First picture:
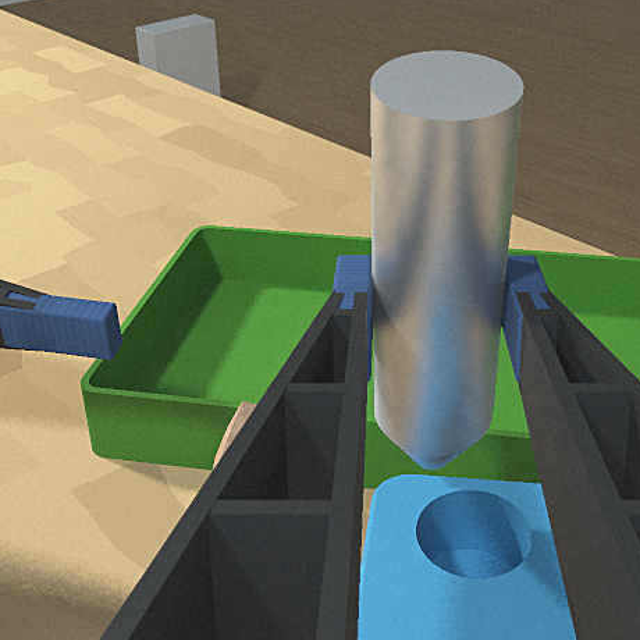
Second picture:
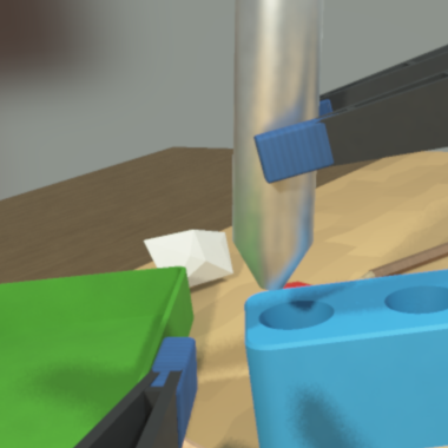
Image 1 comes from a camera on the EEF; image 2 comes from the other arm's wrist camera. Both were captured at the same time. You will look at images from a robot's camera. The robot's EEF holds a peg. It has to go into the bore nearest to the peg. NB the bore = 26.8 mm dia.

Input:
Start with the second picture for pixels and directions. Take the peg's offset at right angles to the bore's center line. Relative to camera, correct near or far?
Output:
Far

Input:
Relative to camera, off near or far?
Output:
Near

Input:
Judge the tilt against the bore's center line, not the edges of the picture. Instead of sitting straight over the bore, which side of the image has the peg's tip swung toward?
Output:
Left

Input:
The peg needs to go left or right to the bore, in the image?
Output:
Right
